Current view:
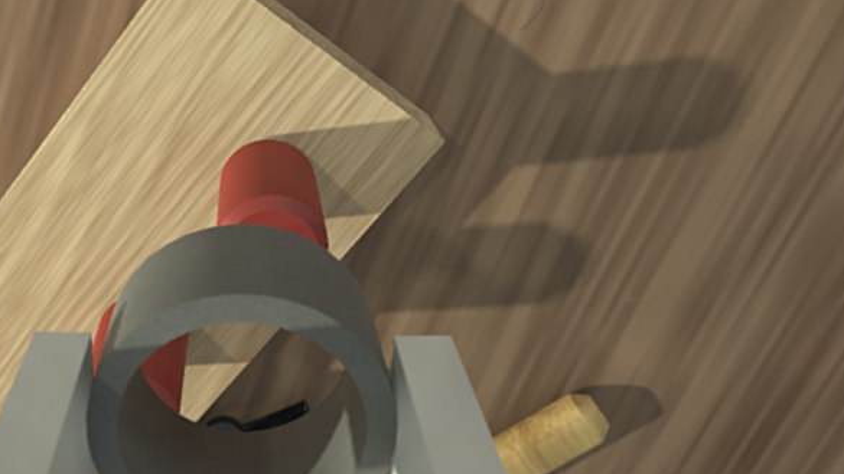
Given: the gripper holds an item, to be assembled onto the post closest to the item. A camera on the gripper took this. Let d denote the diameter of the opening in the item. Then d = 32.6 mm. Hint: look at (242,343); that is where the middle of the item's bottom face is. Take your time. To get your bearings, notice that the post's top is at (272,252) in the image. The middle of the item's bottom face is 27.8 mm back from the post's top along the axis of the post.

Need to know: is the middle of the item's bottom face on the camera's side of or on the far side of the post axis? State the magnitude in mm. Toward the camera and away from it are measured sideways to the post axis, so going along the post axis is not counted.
0 mm
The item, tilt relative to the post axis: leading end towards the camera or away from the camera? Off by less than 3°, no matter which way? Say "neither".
neither
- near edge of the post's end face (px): (271,210)
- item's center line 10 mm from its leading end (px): (242,385)
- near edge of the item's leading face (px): (238,223)
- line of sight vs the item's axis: 34°
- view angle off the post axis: 29°
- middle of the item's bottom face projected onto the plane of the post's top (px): (243,254)
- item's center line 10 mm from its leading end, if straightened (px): (242,385)
